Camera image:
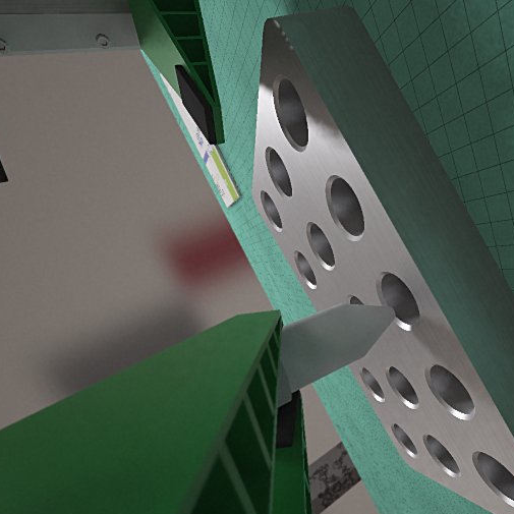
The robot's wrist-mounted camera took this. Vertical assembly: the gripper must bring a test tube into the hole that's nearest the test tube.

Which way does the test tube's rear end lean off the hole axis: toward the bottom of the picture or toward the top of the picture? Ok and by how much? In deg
7 degrees up
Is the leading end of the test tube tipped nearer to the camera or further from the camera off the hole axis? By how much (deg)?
6 degrees further
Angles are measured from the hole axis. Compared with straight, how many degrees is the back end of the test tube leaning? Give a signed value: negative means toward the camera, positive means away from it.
-6°
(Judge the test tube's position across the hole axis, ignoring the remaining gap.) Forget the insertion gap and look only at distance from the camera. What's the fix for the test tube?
Move it toward the camera.
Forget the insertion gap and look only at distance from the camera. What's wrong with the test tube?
Too far from the camera.
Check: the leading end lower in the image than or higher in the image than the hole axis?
Lower
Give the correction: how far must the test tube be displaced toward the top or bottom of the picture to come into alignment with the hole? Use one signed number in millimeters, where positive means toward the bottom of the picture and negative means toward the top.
-2.5 mm
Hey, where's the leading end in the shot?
[391, 312]
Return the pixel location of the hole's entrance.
[396, 301]
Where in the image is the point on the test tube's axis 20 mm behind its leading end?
[347, 332]
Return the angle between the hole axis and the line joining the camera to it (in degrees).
62
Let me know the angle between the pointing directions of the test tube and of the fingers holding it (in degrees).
59
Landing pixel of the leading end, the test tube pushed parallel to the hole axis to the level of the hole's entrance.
[394, 311]
